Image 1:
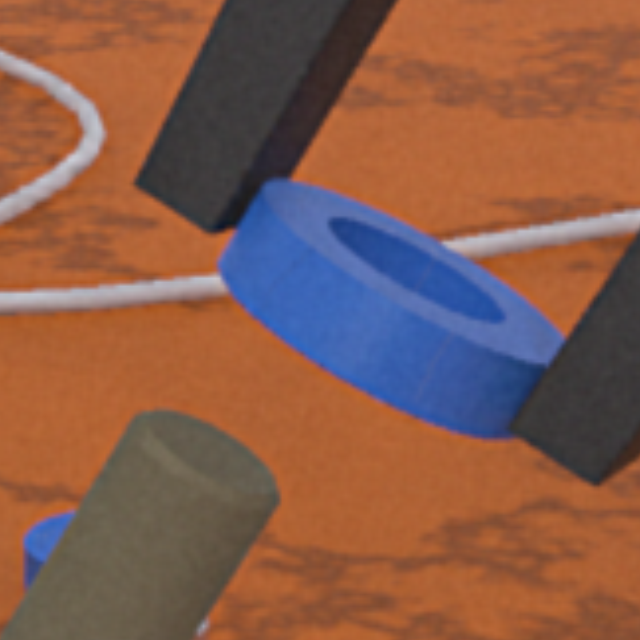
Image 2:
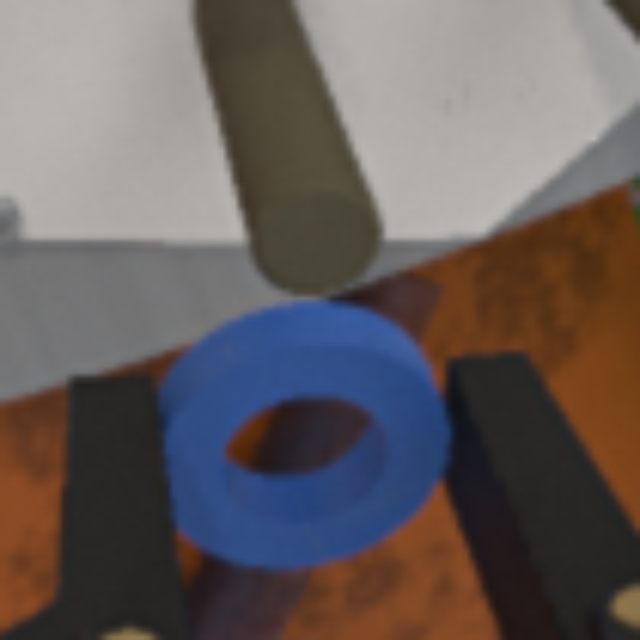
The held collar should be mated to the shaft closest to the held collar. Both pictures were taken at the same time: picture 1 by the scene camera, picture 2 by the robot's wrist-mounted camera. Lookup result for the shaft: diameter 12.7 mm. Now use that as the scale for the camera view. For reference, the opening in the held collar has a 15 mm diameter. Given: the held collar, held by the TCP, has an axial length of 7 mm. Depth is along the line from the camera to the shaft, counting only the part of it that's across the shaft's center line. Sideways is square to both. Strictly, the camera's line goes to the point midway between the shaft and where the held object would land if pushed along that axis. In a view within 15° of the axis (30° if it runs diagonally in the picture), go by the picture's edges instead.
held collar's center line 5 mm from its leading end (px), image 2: (301, 447)
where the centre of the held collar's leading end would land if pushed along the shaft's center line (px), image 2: (279, 362)
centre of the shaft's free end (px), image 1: (211, 451)
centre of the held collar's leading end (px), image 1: (367, 346)
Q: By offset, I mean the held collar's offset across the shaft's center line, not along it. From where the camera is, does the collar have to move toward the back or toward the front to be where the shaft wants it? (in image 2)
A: front
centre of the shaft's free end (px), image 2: (318, 243)
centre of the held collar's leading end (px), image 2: (293, 415)
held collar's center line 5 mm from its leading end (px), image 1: (401, 292)
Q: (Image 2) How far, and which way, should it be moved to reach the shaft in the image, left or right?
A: 6.6 mm right
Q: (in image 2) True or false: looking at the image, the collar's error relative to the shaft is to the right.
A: False
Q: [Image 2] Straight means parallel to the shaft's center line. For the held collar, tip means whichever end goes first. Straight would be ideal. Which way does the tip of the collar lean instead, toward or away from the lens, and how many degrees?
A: Toward the lens, 3°
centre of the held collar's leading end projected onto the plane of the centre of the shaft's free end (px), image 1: (304, 444)
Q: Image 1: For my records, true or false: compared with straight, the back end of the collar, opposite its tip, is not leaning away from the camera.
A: False
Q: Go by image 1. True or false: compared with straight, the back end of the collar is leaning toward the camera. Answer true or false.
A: false
